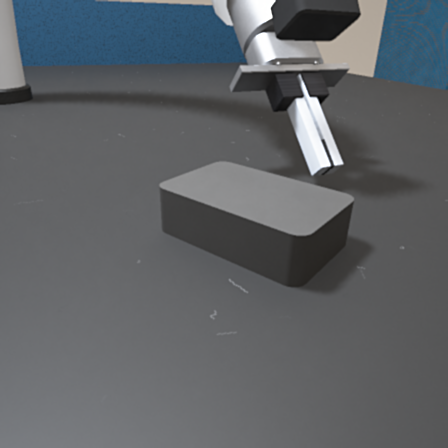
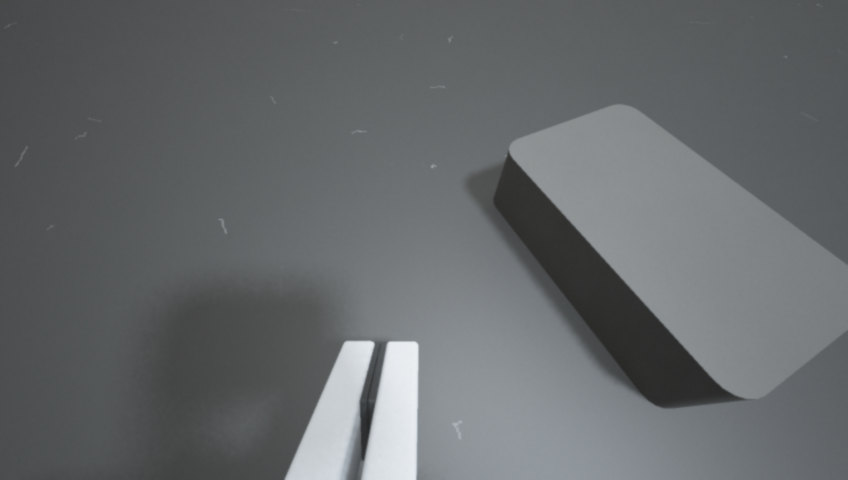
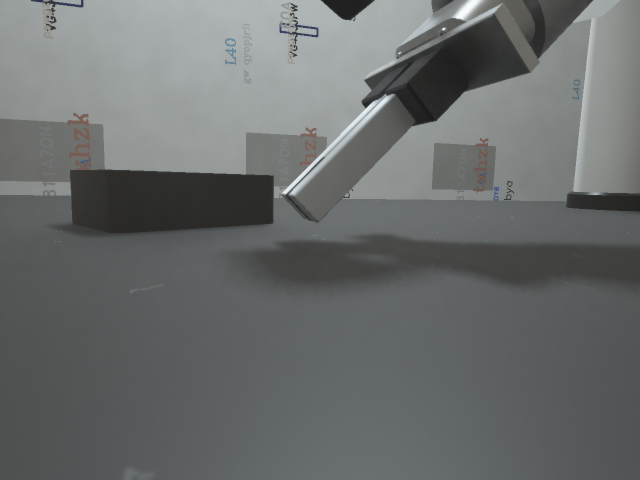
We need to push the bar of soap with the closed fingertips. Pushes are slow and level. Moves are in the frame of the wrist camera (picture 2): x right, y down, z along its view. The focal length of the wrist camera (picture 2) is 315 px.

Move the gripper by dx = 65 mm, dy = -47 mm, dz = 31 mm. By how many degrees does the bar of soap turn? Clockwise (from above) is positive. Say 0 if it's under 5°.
23

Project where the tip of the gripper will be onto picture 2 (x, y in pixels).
[569, 204]

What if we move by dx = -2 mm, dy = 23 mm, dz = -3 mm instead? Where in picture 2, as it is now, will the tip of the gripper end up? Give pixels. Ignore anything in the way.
[371, 458]
